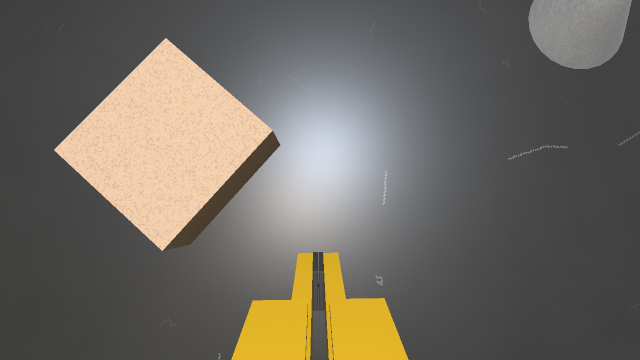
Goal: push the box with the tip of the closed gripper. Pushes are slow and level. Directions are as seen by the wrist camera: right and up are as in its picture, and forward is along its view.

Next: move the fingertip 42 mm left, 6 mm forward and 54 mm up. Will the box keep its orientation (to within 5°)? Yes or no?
No
